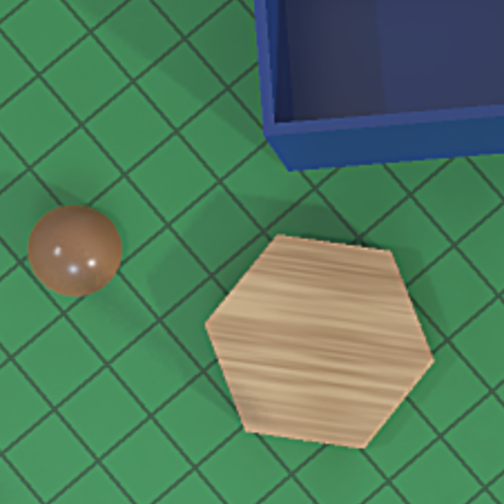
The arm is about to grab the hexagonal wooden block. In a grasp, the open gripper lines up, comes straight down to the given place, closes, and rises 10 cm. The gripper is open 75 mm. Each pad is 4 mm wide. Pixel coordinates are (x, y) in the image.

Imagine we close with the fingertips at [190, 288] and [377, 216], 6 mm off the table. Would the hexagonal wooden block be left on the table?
Yes.
